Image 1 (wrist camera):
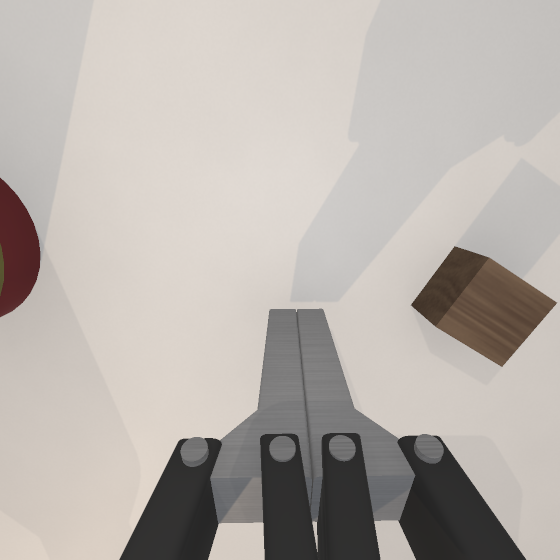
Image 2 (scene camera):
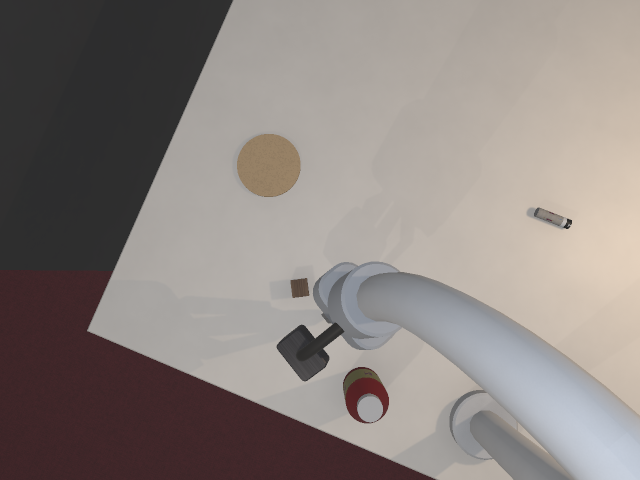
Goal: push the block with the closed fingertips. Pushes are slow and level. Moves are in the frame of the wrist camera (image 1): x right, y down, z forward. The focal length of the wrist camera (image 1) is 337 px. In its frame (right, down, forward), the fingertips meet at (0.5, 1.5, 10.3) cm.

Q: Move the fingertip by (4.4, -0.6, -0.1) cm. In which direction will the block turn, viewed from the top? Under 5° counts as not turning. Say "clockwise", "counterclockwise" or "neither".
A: neither

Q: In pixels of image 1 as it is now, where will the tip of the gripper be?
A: (440, 310)

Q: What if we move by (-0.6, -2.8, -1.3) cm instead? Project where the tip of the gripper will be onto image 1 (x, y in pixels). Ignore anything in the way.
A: (275, 231)

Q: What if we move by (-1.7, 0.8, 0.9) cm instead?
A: (244, 350)

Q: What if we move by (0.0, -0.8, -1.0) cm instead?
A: (297, 305)

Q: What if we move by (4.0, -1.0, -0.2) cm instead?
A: (430, 296)
